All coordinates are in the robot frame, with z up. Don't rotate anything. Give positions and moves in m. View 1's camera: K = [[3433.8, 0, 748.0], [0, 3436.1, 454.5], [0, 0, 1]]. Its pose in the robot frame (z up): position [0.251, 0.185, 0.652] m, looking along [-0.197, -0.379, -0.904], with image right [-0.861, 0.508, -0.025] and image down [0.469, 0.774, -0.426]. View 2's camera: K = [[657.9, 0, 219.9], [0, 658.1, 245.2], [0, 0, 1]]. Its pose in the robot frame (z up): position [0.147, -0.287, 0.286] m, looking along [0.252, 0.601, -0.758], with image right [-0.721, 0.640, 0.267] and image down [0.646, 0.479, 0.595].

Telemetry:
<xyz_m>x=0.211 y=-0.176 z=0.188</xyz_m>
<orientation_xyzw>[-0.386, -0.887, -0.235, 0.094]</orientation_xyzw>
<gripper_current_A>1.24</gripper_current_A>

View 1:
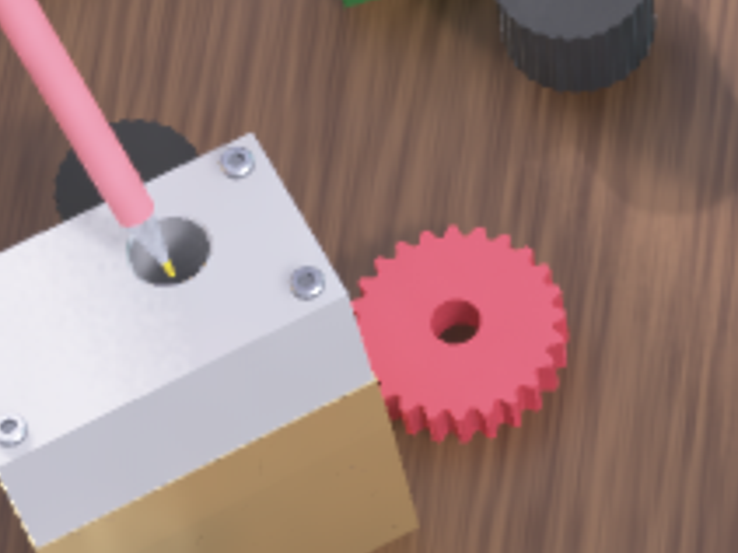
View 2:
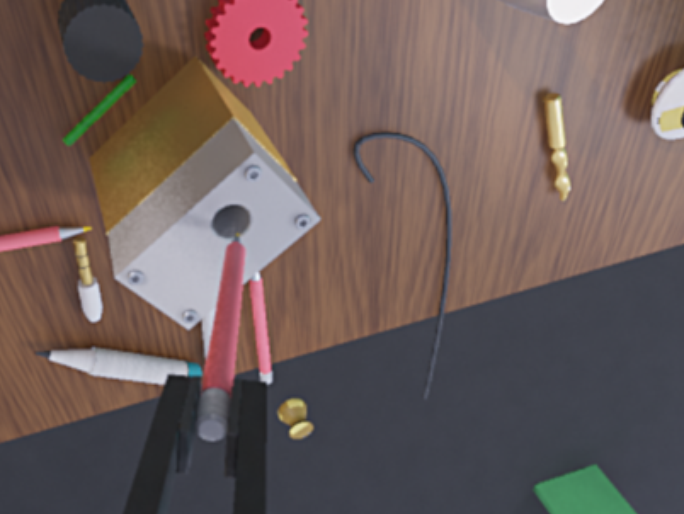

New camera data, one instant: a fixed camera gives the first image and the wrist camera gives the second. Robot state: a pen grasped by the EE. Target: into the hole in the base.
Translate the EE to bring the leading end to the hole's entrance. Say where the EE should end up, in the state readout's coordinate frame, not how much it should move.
x=0.209 y=-0.182 z=0.187
